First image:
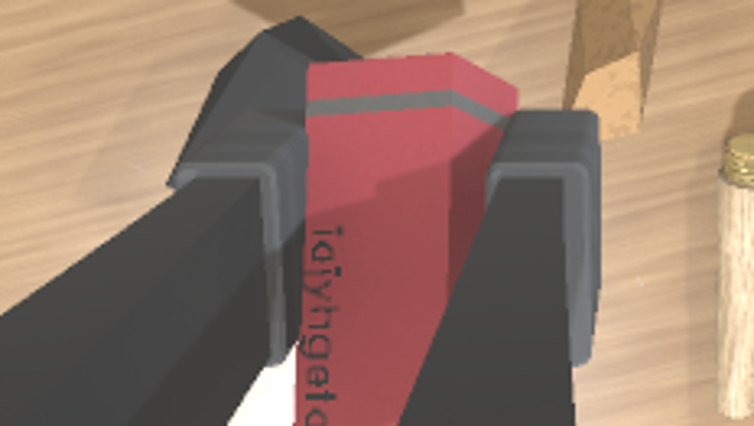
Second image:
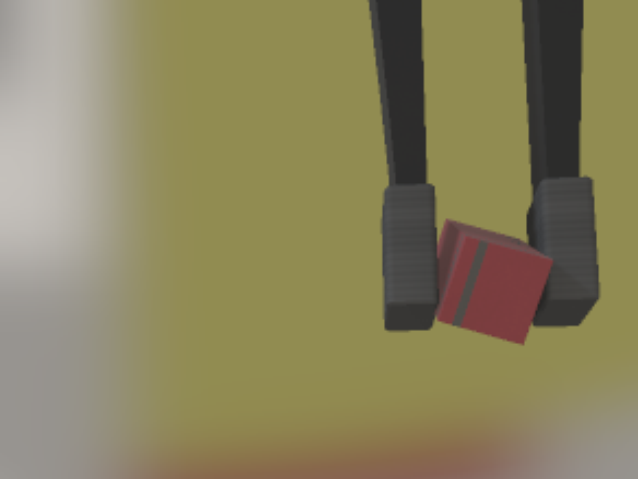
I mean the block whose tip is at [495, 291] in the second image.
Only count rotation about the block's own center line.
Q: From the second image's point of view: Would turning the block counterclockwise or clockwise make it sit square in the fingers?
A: Counterclockwise
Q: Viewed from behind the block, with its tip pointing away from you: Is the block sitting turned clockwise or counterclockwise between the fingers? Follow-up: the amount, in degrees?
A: Counterclockwise, 17.9 deg
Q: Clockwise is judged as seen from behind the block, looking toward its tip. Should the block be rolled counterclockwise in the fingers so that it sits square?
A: No
